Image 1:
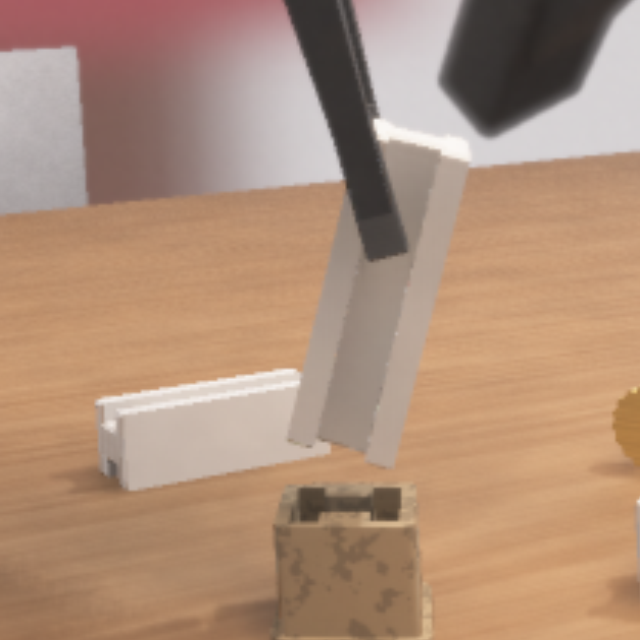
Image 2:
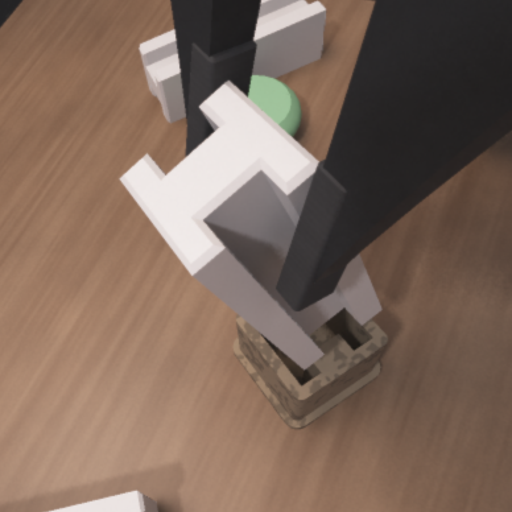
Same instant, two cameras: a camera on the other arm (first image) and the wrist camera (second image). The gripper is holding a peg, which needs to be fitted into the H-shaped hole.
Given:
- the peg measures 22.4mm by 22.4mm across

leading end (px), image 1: (342, 439)
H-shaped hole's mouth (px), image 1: (346, 504)
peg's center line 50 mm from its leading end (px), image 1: (396, 216)
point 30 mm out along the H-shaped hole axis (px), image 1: (337, 365)
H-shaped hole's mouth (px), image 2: (309, 328)
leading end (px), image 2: (313, 306)
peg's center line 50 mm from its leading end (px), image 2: (247, 221)
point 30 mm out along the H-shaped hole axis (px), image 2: (318, 277)
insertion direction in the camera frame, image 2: [0.18, 0.44, 0.88]
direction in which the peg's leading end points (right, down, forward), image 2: [0.46, 0.33, 0.83]
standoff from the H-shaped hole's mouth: 14.0 mm
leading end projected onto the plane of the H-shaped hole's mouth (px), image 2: (309, 328)
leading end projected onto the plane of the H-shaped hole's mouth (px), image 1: (346, 504)

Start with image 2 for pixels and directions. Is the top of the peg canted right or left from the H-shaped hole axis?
left

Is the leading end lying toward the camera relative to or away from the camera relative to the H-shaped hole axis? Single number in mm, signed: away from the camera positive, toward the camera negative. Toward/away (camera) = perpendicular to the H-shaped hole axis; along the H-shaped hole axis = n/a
0.0

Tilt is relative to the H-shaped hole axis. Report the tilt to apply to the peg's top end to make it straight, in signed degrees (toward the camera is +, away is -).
-9.4°

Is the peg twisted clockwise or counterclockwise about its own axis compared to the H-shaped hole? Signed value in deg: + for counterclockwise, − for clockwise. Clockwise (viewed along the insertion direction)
-0.5
